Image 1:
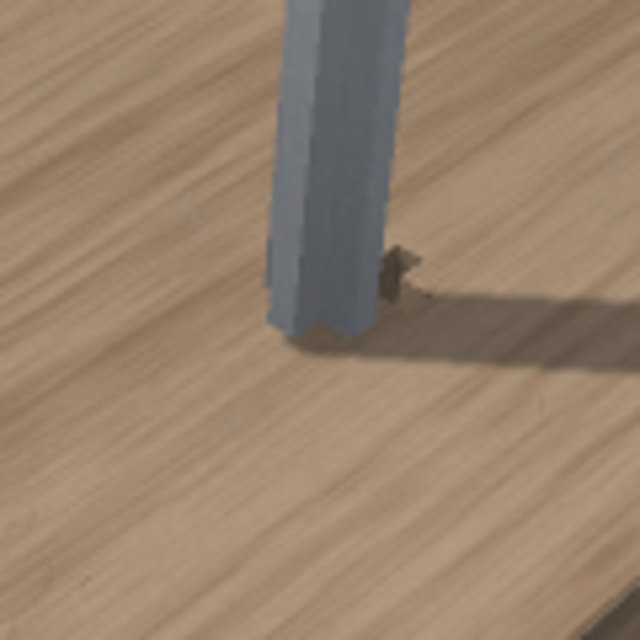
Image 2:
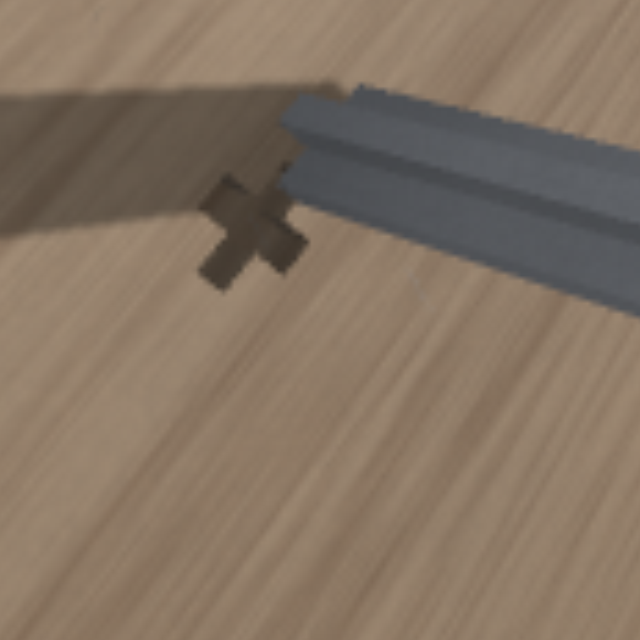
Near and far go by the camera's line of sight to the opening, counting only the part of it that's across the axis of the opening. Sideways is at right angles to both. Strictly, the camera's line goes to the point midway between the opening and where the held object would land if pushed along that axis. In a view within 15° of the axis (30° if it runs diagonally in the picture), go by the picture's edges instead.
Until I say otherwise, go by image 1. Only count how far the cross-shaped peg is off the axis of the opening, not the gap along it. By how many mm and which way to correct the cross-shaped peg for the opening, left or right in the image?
4.0 mm right
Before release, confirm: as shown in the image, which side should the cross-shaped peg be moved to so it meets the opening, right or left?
Right
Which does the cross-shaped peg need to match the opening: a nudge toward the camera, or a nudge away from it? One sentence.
It needs a nudge away from the camera.
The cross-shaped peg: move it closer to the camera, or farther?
Farther
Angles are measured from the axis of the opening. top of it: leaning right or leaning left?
right
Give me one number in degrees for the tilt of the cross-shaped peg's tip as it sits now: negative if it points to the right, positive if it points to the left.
+2.6°
